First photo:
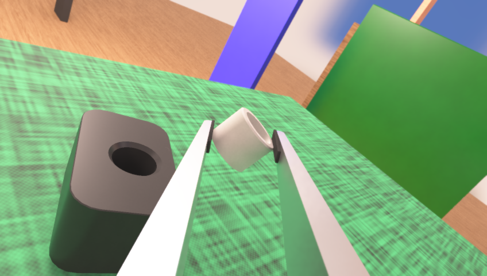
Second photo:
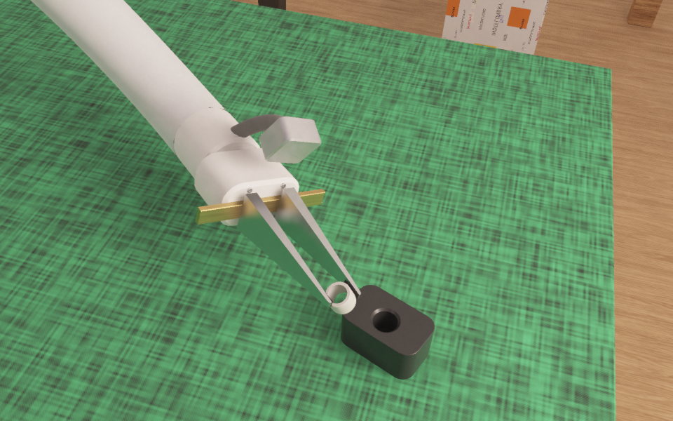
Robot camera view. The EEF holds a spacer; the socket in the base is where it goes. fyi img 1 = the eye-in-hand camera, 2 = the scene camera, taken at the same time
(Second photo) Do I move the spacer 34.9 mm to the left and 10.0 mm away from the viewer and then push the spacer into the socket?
No. That move goes the wrong way. Tilt the spacer's rear end 16.5° to the right and 17.5° away from the viewer, pivoting on its leading end. Move the spacer 34.9 mm to the right and 10.0 mm away from the viewer. Then push it straight in.
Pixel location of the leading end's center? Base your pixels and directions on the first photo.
[228, 150]
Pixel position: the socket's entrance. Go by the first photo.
[136, 157]
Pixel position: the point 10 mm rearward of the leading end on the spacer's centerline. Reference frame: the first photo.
[247, 136]
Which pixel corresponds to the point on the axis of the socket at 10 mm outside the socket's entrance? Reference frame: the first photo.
[143, 140]
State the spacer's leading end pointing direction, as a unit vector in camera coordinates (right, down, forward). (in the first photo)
[-0.78, 0.58, 0.25]
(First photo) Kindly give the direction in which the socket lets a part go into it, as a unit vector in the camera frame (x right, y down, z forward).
[-0.46, 0.79, 0.40]
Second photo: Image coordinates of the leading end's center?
[343, 301]
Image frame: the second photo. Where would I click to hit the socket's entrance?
[385, 320]
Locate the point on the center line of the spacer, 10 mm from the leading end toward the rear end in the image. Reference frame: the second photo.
[339, 296]
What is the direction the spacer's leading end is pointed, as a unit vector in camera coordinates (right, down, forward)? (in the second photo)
[0.28, 0.48, 0.83]
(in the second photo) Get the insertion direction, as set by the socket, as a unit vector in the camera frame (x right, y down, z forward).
[-0.04, 0.71, 0.71]
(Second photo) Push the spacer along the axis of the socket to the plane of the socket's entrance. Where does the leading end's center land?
[341, 324]
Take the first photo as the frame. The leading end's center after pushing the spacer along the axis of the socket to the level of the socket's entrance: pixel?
[197, 204]
